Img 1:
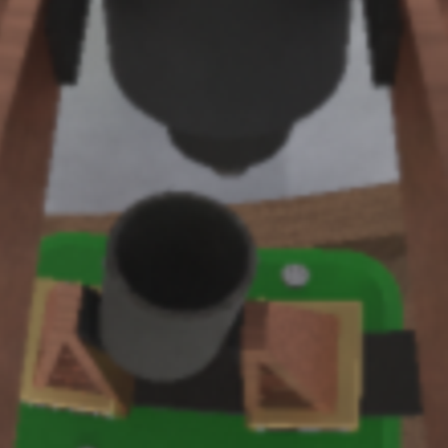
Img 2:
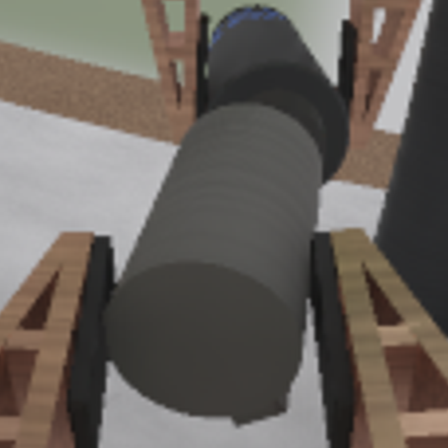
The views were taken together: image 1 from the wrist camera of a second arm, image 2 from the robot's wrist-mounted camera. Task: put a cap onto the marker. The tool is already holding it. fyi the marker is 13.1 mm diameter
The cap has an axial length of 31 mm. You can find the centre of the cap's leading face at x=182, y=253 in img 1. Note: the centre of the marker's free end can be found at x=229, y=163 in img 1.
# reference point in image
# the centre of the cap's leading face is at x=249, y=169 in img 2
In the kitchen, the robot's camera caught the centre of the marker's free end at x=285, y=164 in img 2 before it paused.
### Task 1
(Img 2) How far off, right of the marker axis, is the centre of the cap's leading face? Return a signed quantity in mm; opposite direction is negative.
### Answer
-4.9
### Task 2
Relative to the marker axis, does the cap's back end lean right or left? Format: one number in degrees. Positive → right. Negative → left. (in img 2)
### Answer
-9
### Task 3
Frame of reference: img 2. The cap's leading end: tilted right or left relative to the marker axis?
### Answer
Right
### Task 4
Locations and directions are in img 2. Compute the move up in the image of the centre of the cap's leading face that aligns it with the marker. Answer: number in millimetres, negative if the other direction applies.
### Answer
-3.1
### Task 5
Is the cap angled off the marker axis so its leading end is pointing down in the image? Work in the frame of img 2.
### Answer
No
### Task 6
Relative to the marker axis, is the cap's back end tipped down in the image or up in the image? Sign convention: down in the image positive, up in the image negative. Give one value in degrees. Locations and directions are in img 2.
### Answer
11
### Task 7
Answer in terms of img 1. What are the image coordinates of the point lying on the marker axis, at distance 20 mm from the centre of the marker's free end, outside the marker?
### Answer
x=231, y=264
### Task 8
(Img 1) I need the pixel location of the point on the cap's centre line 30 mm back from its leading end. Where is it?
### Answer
x=161, y=325
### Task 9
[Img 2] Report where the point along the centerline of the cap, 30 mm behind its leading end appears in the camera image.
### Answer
x=203, y=336
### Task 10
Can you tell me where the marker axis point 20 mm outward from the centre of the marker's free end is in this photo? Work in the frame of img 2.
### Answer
x=298, y=216
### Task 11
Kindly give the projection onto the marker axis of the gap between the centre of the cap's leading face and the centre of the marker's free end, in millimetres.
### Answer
13.2 mm
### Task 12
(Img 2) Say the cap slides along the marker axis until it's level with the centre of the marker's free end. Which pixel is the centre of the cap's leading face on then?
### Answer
x=245, y=140
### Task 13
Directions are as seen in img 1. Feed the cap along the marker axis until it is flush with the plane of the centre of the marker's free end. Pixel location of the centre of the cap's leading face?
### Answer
x=176, y=184
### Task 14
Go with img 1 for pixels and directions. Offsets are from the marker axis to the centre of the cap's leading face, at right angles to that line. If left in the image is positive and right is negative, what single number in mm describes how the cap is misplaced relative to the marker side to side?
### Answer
+5.2 mm
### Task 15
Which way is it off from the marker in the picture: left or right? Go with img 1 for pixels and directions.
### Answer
Left
